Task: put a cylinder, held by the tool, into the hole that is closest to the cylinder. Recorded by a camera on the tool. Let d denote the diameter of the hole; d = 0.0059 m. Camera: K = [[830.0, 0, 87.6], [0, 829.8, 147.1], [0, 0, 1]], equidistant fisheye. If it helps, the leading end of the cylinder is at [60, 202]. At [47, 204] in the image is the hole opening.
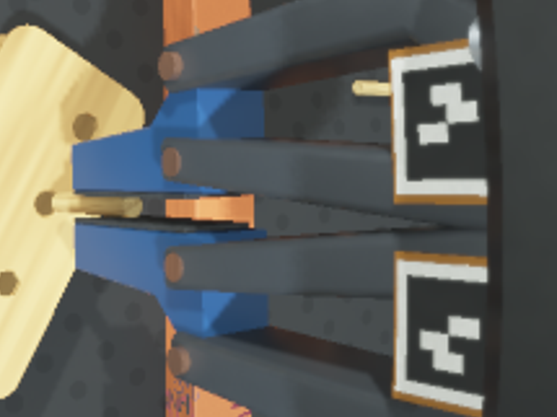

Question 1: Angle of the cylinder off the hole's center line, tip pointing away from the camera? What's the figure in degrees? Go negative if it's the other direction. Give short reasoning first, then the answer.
If it were straight, the cylinder would be seen about 27° from end-on
It's seen about 27° from end-on
Its rear end leans 27 - 27 = 0°
Final answer: 0

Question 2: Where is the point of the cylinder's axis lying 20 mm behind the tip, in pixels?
[105, 204]

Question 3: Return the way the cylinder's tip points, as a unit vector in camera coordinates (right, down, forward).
[-0.49, 0.04, 0.87]

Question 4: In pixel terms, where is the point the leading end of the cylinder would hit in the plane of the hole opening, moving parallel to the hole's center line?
[48, 201]

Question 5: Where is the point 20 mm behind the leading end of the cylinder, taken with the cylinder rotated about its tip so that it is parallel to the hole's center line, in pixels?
[104, 204]

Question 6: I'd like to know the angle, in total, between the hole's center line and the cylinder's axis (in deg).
1
